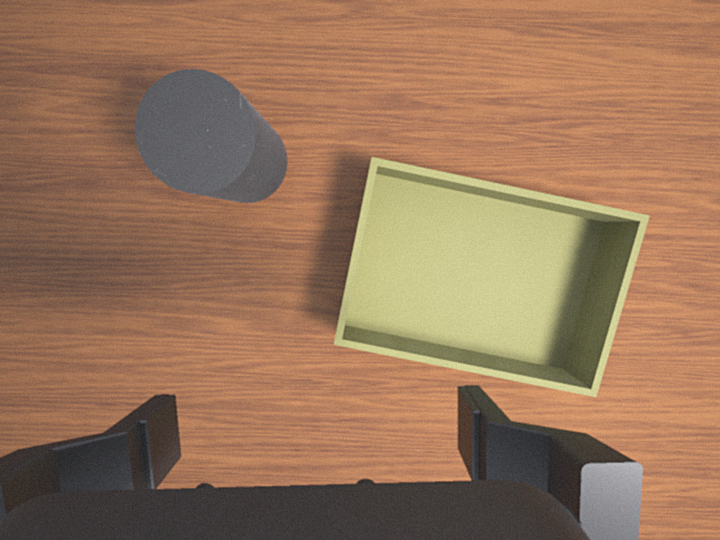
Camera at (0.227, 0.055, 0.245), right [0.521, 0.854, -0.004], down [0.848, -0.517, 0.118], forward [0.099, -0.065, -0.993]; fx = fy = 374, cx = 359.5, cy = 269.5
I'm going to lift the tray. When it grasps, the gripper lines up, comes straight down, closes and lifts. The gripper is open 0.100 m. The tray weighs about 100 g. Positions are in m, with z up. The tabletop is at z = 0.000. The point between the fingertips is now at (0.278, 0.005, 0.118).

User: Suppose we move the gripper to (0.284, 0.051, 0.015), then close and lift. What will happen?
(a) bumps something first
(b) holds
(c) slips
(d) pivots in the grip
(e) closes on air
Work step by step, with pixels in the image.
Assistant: Open fingertips: (323, 309) and (482, 304)
Their height above the table: 0.015 m
Way in: clear.
The fingers overlap it by 0.020 m from their tips.
Width at the pads: 0.006 m
Once gripped, the pads press on it head-on.
Weight: about 100 g
Center of mass: (475, 275), 0.085 m horizontally from the middle of where it's gripped
The pads can hold that.
Answer: b
